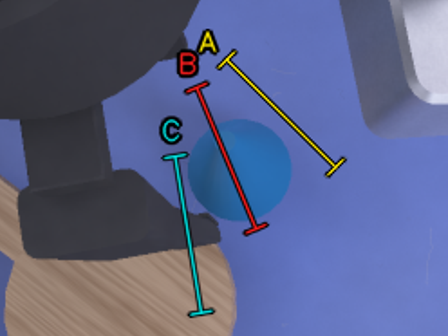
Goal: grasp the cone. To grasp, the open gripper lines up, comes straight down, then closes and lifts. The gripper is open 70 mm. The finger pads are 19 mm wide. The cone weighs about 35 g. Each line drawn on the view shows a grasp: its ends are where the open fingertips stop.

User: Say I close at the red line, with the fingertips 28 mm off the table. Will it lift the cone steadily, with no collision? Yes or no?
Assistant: Yes
